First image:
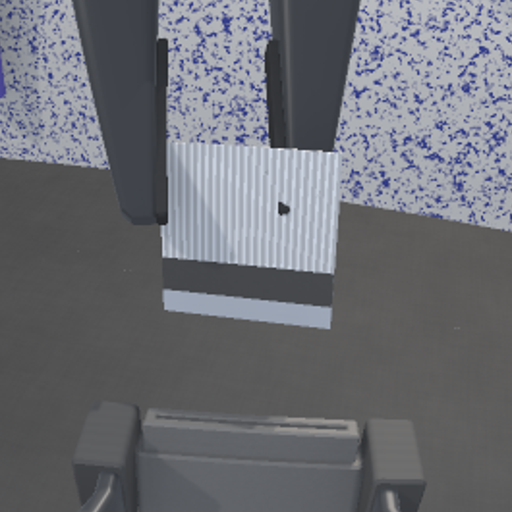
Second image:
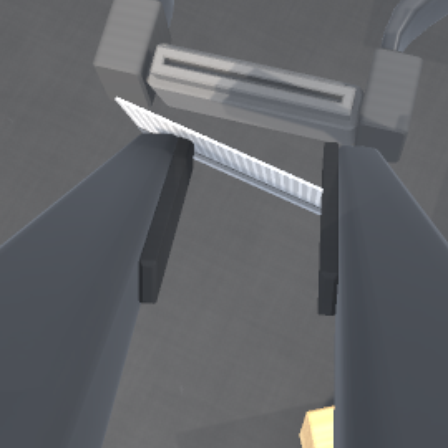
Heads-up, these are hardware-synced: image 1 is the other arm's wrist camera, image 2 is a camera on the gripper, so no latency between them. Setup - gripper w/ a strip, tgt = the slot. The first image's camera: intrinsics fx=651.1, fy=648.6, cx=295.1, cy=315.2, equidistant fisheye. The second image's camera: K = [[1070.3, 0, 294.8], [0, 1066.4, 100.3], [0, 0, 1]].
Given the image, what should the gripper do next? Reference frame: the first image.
Swing the strip's tail end 2 degrees right, pivoting on its leading end. Twist it 11 degrees counterclockwise, as seen from its tail end. Shift the strip 2.1 mm right and 17.0 mm closer to the camera. Then push it straight in.

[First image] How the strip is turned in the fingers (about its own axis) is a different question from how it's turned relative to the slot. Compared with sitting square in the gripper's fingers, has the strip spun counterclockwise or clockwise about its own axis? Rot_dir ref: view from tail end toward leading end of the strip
clockwise
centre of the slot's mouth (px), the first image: [251, 422]
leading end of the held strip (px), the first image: [245, 318]
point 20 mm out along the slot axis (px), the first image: [259, 305]
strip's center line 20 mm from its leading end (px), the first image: [247, 207]
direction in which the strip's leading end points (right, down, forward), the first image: [-0.05, 0.91, 0.42]
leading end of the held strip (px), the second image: [235, 175]
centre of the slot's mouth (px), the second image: [252, 79]
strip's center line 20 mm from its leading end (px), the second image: [227, 156]
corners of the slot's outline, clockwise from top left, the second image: [165, 57], [341, 95], [339, 102], [164, 63]
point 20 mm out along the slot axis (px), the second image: [241, 51]
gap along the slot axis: 10.1 mm
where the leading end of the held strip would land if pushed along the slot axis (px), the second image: [241, 182]
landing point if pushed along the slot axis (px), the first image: [242, 369]
